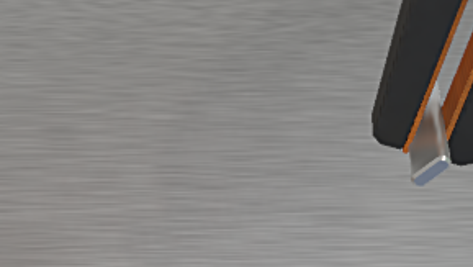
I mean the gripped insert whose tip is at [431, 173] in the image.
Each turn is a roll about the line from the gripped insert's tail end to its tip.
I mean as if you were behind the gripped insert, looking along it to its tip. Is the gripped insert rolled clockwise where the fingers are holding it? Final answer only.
no
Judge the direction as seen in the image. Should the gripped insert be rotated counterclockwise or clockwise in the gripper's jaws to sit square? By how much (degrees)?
counterclockwise, 30°
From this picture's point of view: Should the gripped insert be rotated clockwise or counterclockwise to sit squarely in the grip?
counterclockwise
